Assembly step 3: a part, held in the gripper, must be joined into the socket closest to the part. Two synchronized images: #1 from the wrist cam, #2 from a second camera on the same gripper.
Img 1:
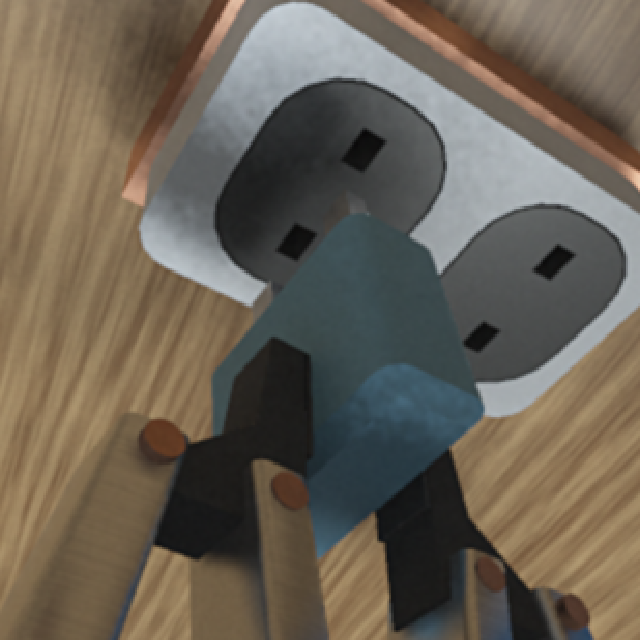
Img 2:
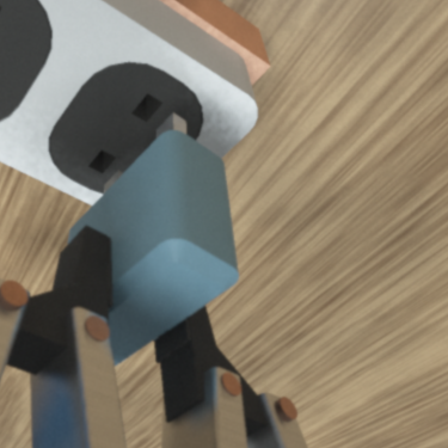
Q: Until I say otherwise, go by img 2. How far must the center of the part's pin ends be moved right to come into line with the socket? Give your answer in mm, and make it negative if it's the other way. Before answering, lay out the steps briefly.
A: Tip at (143, 153), socket at (123, 136)
Gap along the axis ≈ 12.0 mm
Pushed straight in, it lands at (142, 125)
Its miss has a component of 18.9 px right
Scale that way ≈ 3.67 px/mm
Offset = 18.9 / 3.67 = 5.1 mm
Answer: -5.1
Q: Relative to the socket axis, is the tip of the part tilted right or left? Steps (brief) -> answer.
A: Tip at (143, 153)
50 mm back along its center line: (137, 308)
If it were straight, that would be at (147, 315)
The difference has a component of 9.3 px left
At about 5.11 px/mm, that's 9.3 / 5.11 = 1.8 mm
Its back end leans asin(1.8 / 50) = 2° that way, so its tip points right
Answer: Right
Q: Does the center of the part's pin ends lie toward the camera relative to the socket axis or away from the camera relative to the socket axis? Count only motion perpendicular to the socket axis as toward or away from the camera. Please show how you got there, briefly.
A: Img 2: tip at (143, 153), socket at (123, 136)
Img 1: tip at (304, 252), socket at (328, 198)
Let g be the gap along the axis, d the offset away from img 2's camera, and s the offset to the right in img 2
s ≈ 5.2 mm
In img 2 it looks 4.3 mm out along the axis: 0.61 g + 0.8 d - 0.02 s = 4.3
In img 1 it looks 8.5 mm out along the axis: 0.5 g - 0.86 d - 0.1 s = 8.5
Solving: g = 11.9 mm, d = -3.6 mm
Answer: Toward
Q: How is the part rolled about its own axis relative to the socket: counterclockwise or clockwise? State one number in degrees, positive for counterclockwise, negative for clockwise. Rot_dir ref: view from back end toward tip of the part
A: -2
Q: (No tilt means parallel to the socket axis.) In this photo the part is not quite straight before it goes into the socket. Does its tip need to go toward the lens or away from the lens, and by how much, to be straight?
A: Toward the lens, 3°
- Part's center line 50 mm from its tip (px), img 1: (340, 474)
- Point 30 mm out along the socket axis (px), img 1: (343, 295)
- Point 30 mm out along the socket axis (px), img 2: (122, 213)
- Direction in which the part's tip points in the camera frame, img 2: [0.08, -0.72, 0.69]
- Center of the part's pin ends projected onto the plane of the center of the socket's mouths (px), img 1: (301, 217)
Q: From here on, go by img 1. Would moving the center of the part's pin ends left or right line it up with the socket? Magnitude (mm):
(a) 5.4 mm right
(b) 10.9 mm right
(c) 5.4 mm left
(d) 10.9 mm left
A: a
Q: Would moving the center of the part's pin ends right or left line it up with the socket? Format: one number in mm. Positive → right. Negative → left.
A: 5.4
